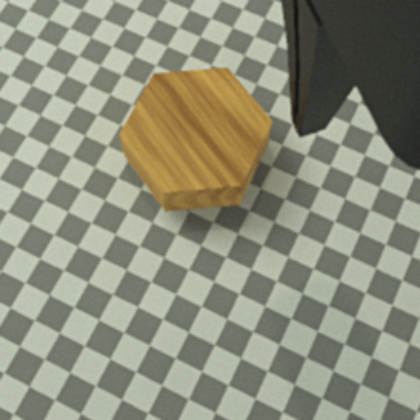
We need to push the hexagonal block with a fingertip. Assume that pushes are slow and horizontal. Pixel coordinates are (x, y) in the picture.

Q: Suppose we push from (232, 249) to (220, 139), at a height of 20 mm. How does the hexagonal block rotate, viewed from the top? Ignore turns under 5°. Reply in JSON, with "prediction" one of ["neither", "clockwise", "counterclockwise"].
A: {"prediction": "counterclockwise"}
